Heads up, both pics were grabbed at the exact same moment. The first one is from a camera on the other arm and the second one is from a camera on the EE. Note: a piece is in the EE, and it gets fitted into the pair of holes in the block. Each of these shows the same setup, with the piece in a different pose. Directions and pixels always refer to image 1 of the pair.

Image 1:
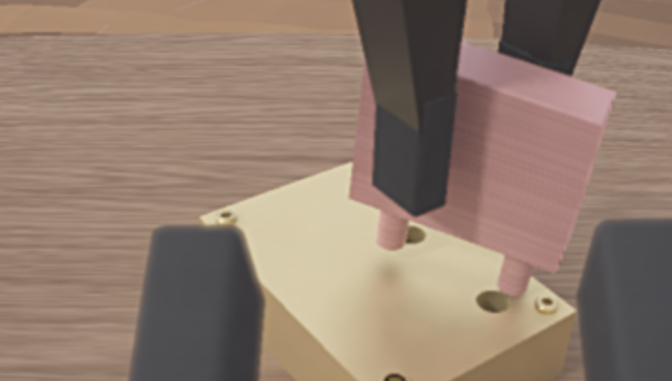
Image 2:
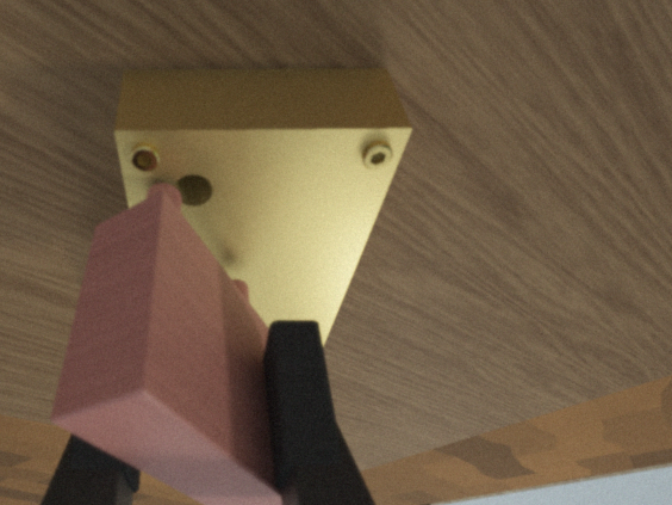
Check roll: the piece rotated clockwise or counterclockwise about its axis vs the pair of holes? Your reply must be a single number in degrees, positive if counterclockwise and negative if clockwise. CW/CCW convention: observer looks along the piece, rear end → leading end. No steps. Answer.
30

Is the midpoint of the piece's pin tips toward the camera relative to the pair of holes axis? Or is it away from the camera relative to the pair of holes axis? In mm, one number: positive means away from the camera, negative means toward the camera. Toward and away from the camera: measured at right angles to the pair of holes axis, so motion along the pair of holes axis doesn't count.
-2.7

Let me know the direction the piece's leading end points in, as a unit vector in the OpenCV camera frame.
[-0.15, 0.75, 0.65]

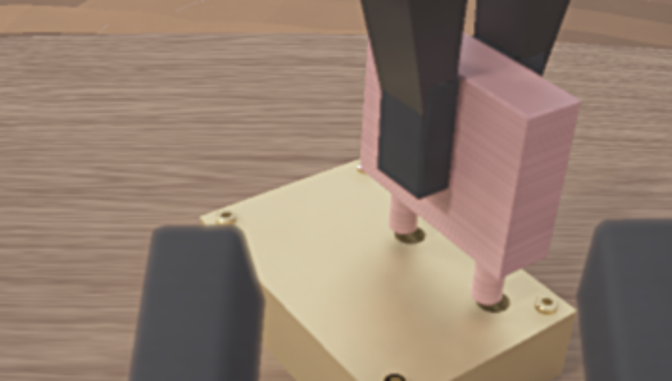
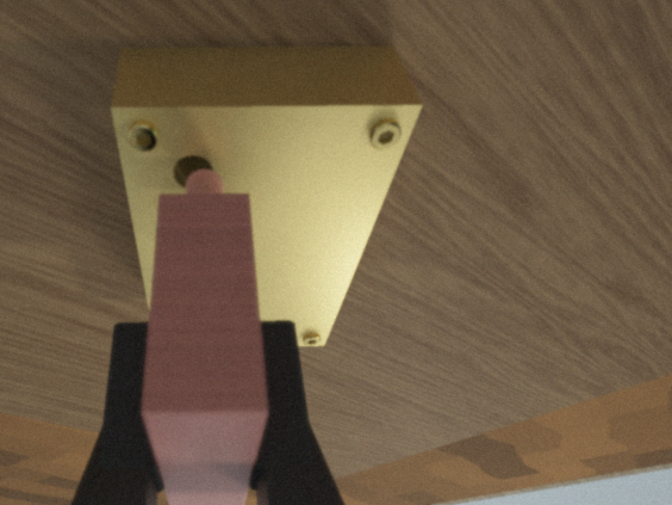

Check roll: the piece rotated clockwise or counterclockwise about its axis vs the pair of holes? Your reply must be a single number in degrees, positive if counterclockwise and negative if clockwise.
0

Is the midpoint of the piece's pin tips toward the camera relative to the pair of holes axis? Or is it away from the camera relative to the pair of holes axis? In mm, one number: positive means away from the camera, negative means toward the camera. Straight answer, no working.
-1.2

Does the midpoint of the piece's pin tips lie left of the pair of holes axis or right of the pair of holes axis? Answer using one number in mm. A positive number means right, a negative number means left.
-2.1

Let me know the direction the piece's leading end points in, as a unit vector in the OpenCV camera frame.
[-0.10, 0.79, 0.61]

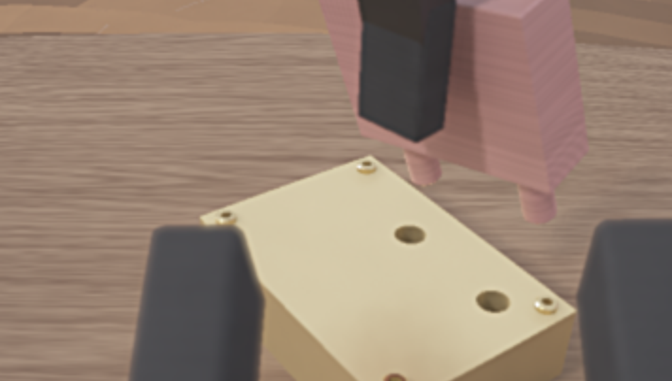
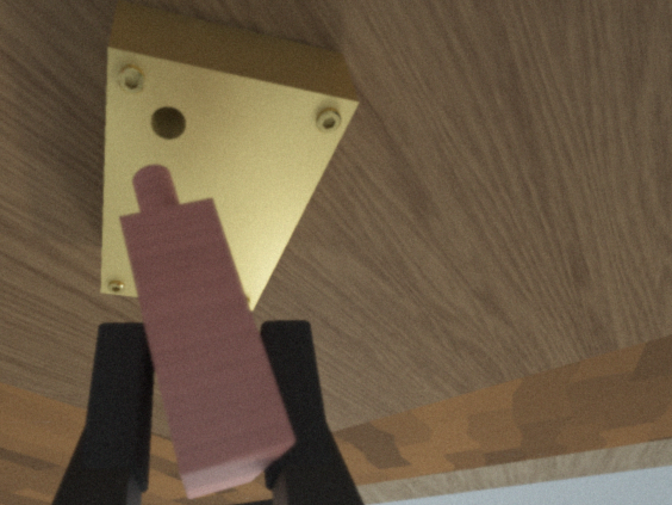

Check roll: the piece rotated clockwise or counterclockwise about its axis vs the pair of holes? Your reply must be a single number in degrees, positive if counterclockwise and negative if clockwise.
12

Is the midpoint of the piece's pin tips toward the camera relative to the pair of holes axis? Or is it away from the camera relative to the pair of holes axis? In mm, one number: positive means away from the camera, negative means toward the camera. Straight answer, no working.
-5.2

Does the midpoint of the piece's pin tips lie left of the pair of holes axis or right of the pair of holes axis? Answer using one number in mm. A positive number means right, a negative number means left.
5.6

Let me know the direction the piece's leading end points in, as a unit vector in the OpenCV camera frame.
[0.21, 0.72, 0.67]

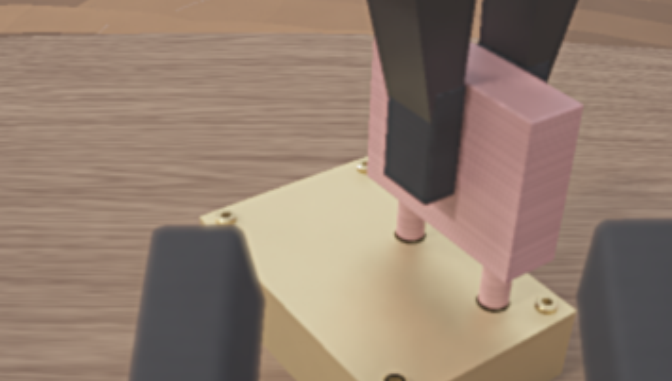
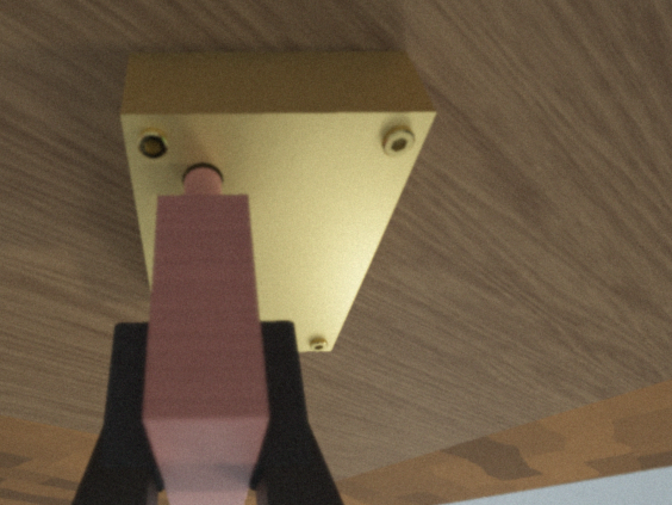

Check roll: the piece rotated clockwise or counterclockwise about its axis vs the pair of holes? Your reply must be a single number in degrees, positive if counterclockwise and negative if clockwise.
0

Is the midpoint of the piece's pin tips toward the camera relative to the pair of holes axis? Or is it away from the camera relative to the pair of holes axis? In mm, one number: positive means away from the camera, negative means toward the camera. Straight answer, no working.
0.0

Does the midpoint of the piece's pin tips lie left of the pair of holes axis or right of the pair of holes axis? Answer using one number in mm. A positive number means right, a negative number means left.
0.0

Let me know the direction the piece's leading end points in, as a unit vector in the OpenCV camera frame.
[-0.08, 0.79, 0.61]

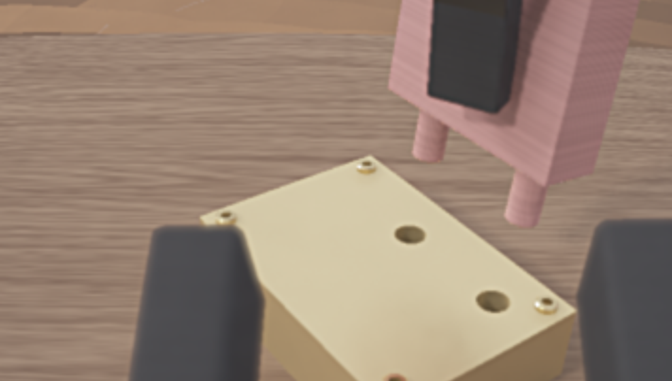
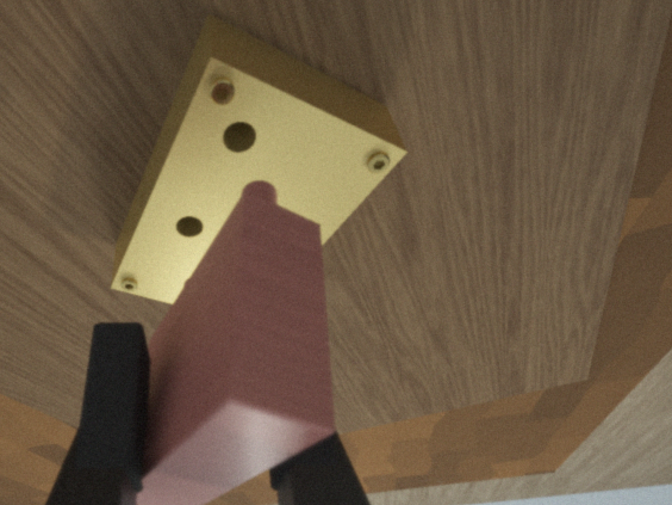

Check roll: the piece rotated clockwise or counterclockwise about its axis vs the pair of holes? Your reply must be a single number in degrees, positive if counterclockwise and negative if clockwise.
0

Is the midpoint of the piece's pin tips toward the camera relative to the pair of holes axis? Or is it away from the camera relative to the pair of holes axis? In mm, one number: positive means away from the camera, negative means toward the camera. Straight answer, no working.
-3.7

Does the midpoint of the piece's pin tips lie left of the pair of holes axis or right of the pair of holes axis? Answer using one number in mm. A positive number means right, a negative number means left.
3.2

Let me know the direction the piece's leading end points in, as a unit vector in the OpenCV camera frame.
[-0.16, 0.84, 0.52]

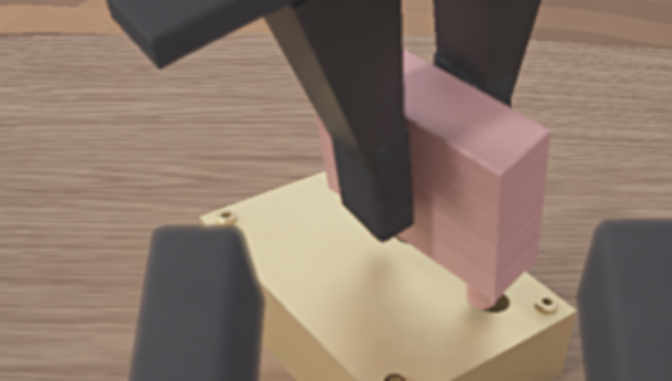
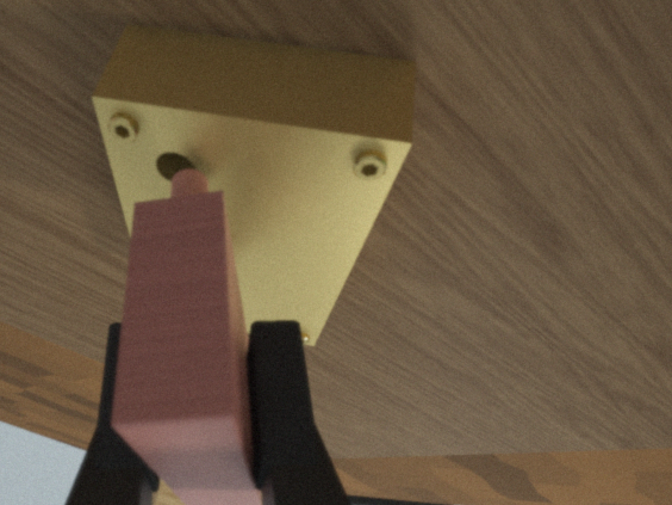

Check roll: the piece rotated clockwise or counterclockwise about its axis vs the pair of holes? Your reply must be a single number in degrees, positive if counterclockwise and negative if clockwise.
9

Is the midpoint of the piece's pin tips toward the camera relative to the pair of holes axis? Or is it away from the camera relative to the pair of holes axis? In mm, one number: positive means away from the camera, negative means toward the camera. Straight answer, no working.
-4.1

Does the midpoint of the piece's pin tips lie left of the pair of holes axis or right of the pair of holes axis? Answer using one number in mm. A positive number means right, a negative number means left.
-5.1

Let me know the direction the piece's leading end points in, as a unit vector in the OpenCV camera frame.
[0.03, 0.62, 0.79]
